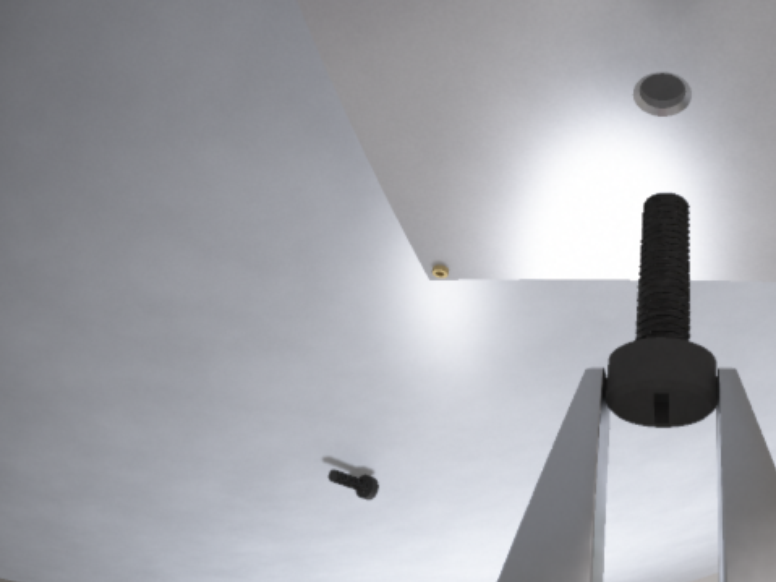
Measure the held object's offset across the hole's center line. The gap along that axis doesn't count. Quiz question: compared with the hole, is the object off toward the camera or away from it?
Toward it
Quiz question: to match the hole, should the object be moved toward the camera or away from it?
Away from it
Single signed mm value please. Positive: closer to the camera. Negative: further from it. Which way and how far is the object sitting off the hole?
3
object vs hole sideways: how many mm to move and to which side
1 mm, left
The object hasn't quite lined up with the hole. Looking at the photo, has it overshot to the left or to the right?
It has overshot to the right.
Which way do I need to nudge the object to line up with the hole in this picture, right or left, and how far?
Left, 1 mm
